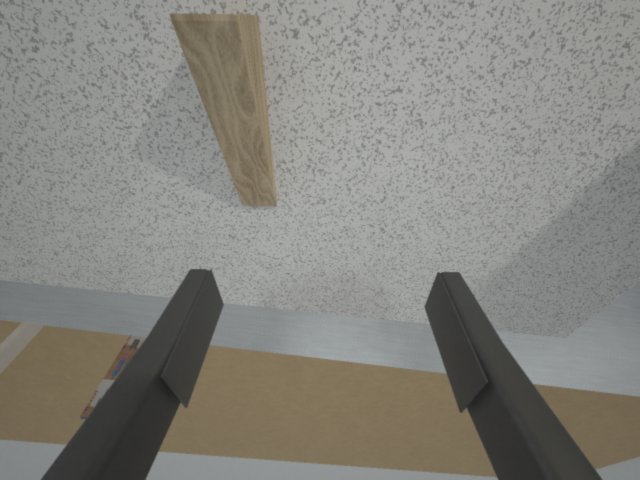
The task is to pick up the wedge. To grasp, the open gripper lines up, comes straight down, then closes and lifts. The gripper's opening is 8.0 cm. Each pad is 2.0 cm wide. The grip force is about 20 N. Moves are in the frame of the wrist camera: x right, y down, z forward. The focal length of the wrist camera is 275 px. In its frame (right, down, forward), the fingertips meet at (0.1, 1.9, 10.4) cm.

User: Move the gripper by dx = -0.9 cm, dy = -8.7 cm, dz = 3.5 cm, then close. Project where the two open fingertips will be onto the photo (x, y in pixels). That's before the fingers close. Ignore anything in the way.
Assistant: (226, 105) and (384, 105)

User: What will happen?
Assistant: A finger hits the wedge on the way in.
